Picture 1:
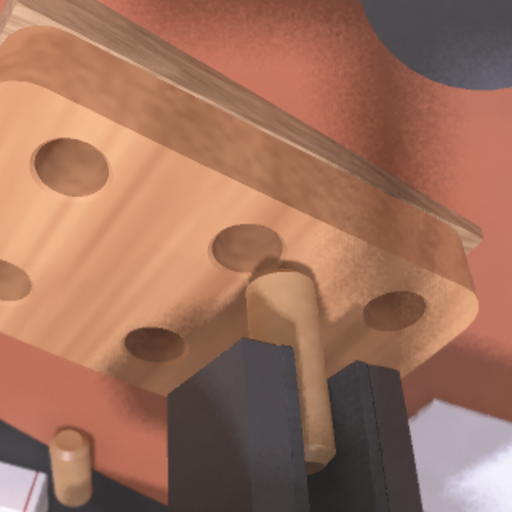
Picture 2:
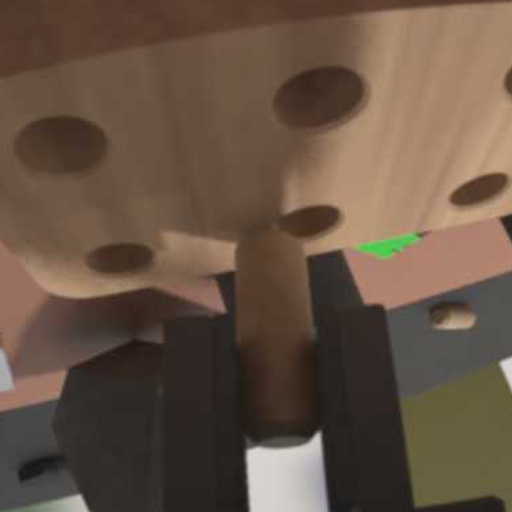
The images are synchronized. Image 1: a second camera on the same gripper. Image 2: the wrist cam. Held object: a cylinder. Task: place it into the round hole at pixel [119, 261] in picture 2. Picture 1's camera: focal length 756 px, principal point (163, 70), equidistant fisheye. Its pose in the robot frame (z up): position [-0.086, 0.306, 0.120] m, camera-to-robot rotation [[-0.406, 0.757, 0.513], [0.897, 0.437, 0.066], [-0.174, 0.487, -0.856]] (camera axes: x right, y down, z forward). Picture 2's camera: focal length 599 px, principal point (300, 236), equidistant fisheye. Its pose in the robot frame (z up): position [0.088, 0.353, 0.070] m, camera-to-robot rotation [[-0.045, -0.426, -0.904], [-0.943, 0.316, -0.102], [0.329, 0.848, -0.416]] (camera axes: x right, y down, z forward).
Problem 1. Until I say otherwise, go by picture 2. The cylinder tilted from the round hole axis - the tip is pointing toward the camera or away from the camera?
away
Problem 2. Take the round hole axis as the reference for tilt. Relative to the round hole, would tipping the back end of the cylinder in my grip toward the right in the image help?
Yes
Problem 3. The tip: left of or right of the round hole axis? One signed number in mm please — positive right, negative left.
+25.7
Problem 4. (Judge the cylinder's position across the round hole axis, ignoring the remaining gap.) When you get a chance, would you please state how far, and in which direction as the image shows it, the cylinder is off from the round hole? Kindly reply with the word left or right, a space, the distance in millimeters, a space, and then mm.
right 25.7 mm
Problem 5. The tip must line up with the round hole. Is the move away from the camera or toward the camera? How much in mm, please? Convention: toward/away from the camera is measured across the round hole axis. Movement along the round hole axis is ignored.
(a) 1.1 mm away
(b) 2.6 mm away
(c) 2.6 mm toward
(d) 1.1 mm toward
b
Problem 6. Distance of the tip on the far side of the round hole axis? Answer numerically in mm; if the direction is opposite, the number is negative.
-2.6
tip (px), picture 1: (278, 280)
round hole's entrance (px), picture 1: (394, 314)
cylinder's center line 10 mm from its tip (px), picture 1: (284, 331)
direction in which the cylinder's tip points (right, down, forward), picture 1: [0.00, -0.67, 0.75]
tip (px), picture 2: (269, 241)
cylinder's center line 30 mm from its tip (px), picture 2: (281, 415)
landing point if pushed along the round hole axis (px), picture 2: (266, 230)
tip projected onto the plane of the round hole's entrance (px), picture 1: (278, 271)
